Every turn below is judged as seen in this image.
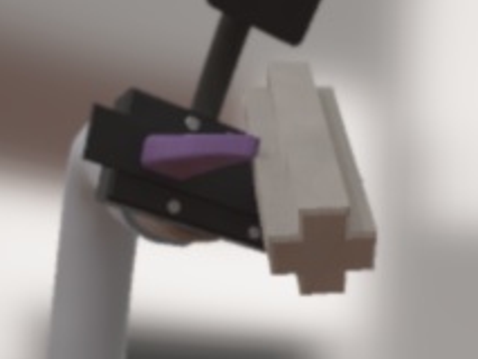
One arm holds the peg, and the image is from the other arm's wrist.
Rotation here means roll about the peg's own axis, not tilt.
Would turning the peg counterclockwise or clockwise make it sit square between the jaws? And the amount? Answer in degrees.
clockwise, 24.9 degrees

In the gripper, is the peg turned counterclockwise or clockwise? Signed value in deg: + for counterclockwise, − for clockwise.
24.9
